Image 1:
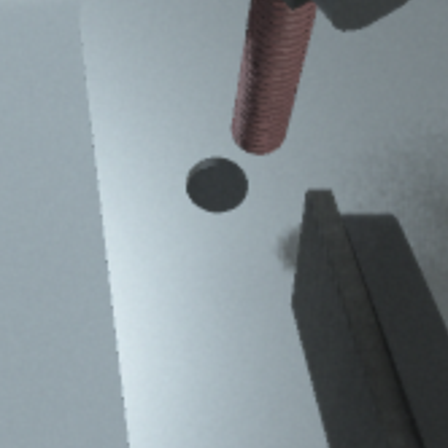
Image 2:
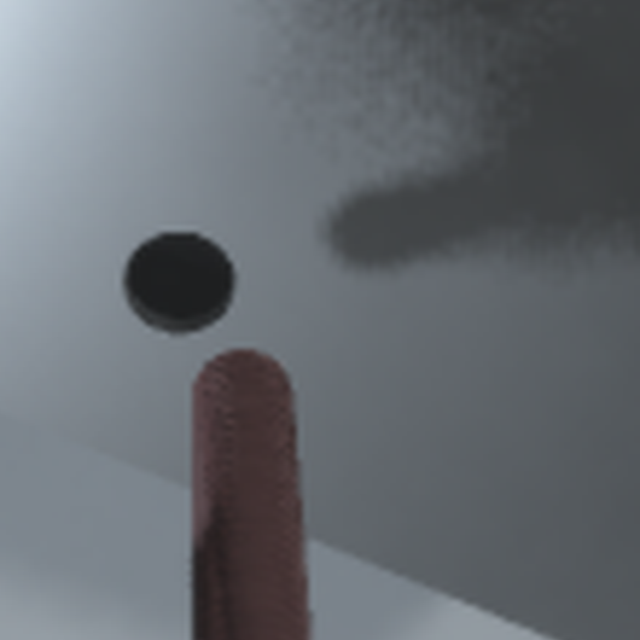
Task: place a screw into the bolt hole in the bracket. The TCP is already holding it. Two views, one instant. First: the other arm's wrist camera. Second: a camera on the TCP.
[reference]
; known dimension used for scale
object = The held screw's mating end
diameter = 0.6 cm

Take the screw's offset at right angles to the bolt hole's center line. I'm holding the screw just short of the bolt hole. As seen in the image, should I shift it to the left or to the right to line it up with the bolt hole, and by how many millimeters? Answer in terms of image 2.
To the left, 4.3 mm
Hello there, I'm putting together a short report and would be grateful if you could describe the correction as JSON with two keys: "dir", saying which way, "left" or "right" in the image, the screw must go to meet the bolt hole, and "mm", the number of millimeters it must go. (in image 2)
{"dir": "left", "mm": 4.3}
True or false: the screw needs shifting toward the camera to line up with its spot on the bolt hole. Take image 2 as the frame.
False
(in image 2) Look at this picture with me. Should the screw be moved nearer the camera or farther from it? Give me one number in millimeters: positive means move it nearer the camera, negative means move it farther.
-1.5 mm
